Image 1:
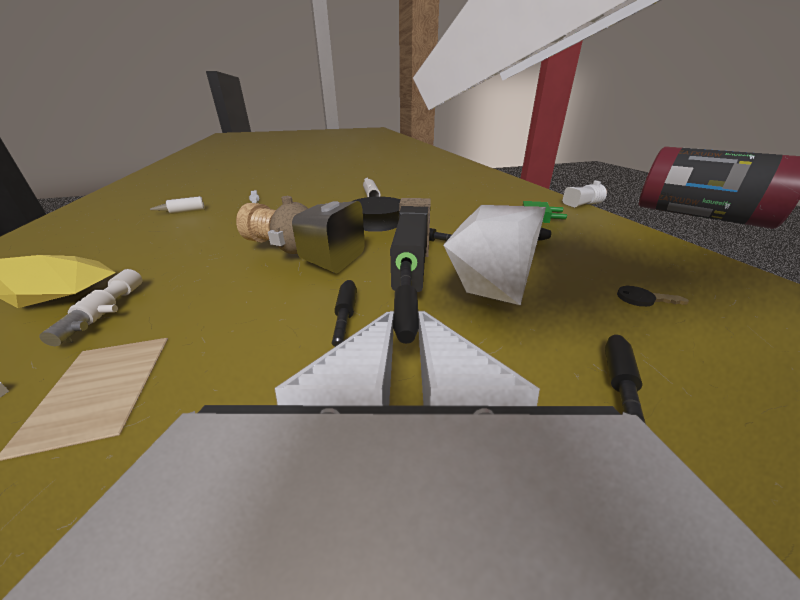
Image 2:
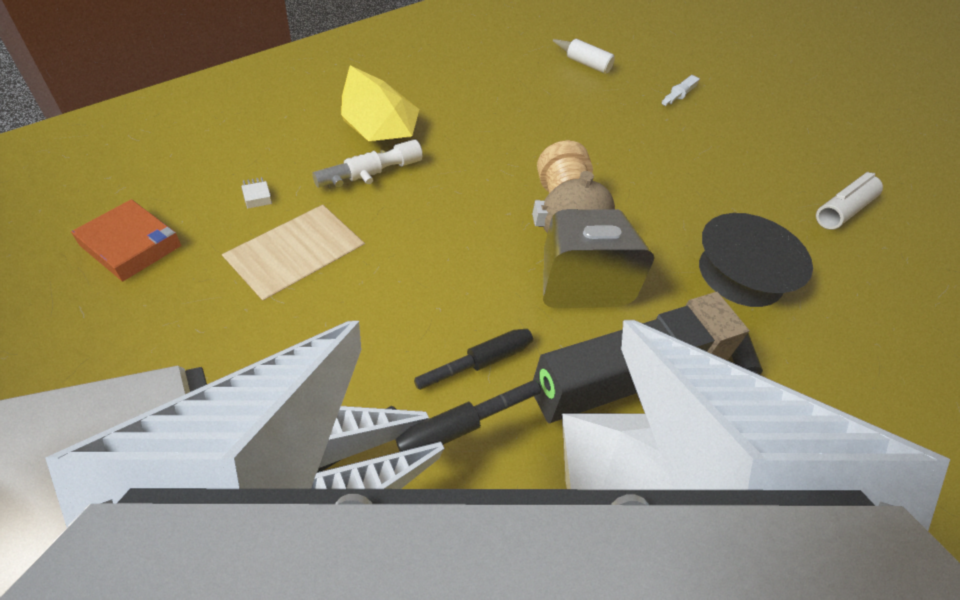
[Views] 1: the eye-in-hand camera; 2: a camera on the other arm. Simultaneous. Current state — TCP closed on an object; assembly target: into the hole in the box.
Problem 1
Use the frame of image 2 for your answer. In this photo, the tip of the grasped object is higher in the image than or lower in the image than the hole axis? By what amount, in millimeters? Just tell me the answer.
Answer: 0 mm
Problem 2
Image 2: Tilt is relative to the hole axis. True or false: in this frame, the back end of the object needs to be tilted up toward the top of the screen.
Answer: True
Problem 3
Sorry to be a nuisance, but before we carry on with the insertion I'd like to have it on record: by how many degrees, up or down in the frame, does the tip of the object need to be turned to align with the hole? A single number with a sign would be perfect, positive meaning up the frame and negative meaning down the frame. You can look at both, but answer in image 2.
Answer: -6°
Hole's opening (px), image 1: (406, 262)
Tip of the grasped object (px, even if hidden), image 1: (405, 265)
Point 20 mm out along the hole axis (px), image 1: (403, 278)
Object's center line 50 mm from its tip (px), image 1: (406, 319)
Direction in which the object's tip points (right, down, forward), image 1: [0.01, -0.57, 0.82]
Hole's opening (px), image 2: (547, 383)
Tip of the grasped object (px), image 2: (538, 385)
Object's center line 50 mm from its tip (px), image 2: (428, 435)
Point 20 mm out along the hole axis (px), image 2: (503, 397)
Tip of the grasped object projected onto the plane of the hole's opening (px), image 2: (547, 383)
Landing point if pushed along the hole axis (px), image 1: (406, 262)
